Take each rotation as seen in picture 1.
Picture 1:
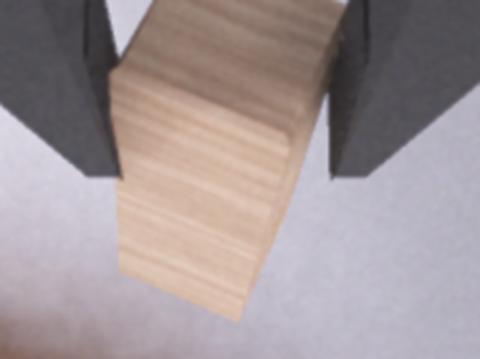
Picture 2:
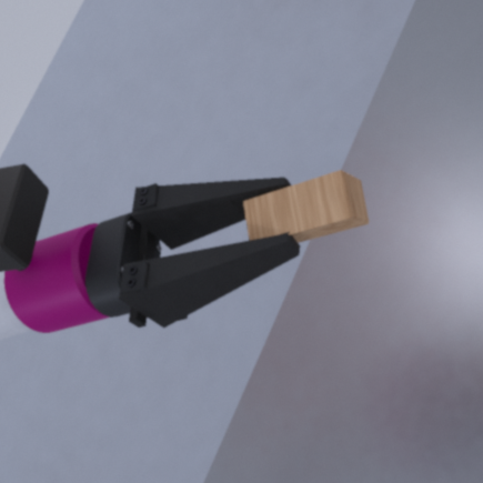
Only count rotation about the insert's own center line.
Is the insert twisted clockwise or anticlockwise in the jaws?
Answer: Clockwise

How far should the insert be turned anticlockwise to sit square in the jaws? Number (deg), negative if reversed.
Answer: 23
